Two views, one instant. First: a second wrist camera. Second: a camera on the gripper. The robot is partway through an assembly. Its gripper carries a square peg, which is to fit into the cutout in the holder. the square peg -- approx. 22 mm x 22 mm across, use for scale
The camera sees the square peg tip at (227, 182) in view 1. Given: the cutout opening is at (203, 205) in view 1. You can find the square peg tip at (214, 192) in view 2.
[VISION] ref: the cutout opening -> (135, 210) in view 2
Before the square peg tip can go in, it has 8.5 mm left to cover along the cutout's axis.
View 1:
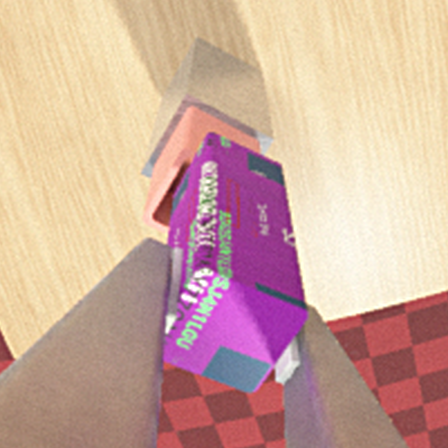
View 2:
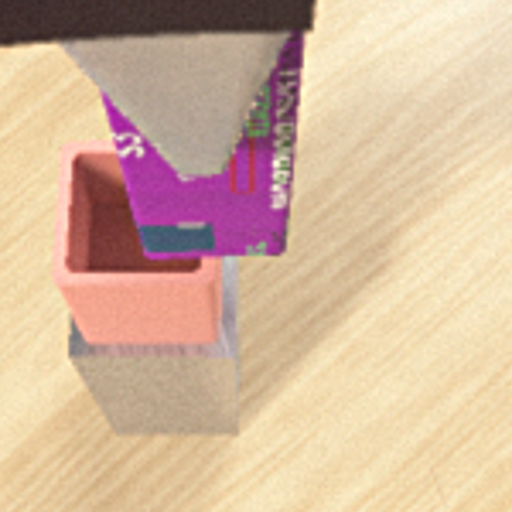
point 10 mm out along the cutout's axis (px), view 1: (202, 222)
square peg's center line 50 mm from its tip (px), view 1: (228, 286)
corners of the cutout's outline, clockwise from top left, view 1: (186, 155), (257, 192), (218, 252), (149, 218)
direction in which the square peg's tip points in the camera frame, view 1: [0.00, -0.24, 0.97]
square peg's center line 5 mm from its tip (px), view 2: (213, 179)
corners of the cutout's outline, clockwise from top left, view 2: (72, 152), (205, 150), (201, 272), (64, 273)
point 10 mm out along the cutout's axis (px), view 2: (129, 186)
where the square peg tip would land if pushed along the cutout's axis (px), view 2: (215, 213)
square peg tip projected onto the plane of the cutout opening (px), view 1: (227, 169)
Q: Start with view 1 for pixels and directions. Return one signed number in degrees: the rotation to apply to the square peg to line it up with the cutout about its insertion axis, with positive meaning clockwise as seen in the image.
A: 2.5
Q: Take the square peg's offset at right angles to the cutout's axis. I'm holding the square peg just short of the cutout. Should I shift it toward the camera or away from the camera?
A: I should shift it away from the camera.
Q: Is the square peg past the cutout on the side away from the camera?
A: No
